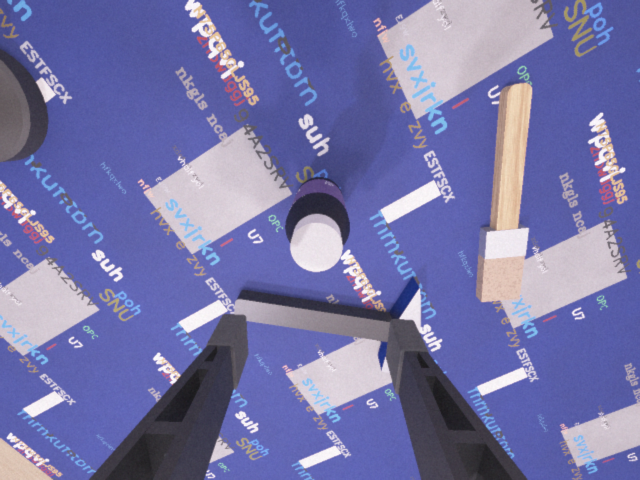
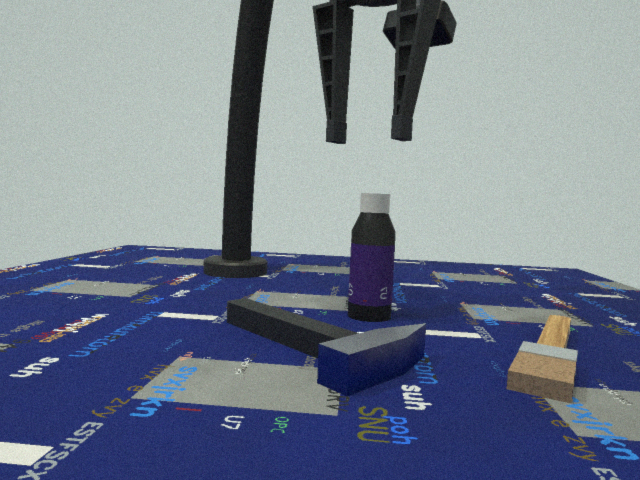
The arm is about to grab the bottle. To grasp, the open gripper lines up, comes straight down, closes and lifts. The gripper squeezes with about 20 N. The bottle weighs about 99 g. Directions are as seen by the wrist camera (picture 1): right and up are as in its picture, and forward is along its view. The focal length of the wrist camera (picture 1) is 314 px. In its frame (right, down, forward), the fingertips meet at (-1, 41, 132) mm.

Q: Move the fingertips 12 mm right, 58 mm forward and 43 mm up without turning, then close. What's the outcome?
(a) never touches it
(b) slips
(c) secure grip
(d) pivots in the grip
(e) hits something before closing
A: c
